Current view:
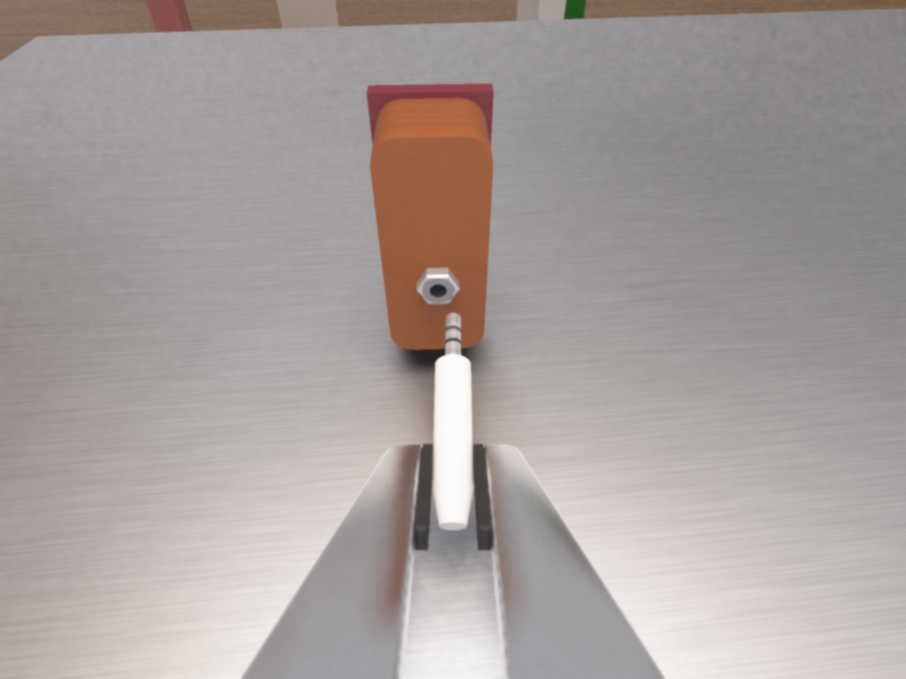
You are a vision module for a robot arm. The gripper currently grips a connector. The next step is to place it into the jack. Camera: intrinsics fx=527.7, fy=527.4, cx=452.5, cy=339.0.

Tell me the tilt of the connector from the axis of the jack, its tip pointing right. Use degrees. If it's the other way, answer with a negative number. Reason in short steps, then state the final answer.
Tip at [453, 315]
30 mm back along its center line: [453, 430]
If it were straight, that would be at [458, 418]
The difference has a component of 5.3 px left
At about 4.98 px/mm, that's 5.3 / 4.98 = 1.1 mm
Its tail end leans asin(1.1 / 30) = 2° that way, so its tip points right
So: 2

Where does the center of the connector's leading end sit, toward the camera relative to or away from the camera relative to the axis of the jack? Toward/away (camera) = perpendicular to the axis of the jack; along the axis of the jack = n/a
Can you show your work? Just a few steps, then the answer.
Tip at [453, 315], jack at [438, 290]
Gap along the axis ≈ 4.8 mm
Pushed straight in, it lands at [452, 302]
Its miss has a component of 12.2 px away from the camera
Scale that way ≈ 3.16 px/mm
Offset = 12.2 / 3.16 = 3.9 mm
So: Away

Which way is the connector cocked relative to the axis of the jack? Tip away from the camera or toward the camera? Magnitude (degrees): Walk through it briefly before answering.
If it were straight, the connector would be seen about 43° from end-on
It's seen about 51° from end-on
Its tail end leans 51 - 43 = 8° away from the camera, so its tip points toward the camera
So: 8° toward
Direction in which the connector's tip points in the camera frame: [0.00, -0.81, 0.59]
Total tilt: 9°
